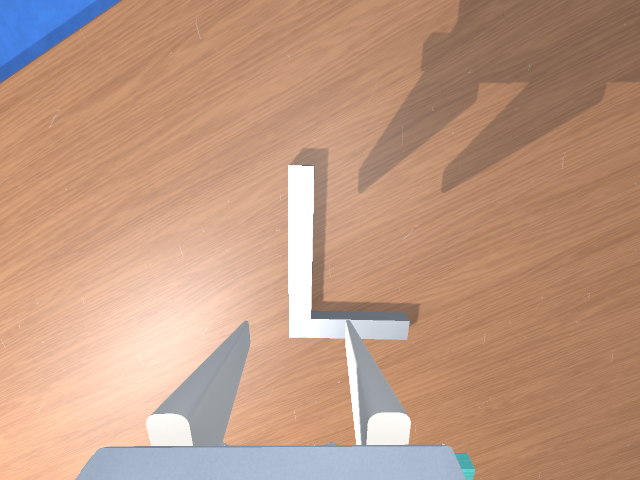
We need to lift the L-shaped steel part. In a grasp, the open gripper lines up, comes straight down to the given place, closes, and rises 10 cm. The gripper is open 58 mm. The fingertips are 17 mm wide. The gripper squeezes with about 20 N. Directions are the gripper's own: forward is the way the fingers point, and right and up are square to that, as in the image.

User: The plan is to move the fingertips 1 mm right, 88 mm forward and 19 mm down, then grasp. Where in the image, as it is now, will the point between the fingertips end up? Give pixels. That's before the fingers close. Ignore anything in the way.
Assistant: (306, 292)

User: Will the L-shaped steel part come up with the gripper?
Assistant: Yes.
